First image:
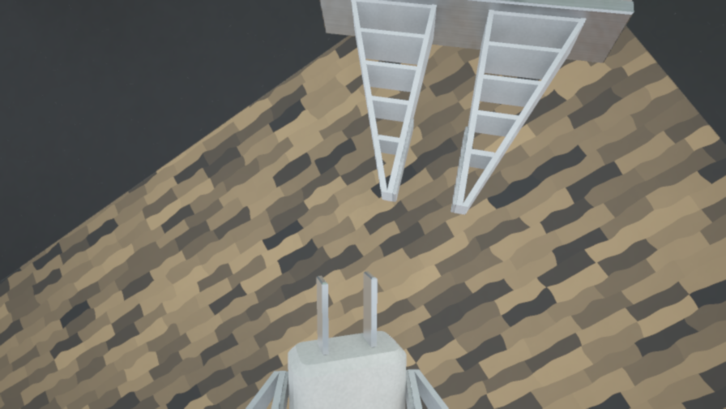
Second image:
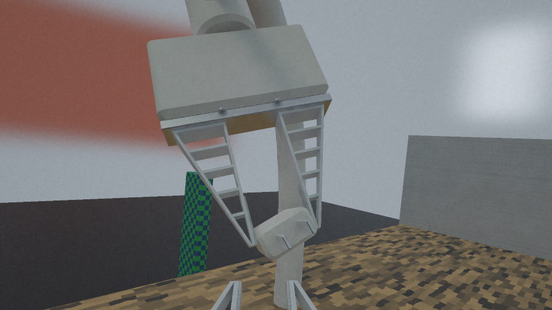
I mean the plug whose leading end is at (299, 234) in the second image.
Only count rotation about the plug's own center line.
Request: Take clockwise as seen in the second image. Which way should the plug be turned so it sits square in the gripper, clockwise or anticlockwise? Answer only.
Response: Clockwise
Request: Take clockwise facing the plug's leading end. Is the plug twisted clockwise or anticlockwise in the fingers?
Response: Anticlockwise
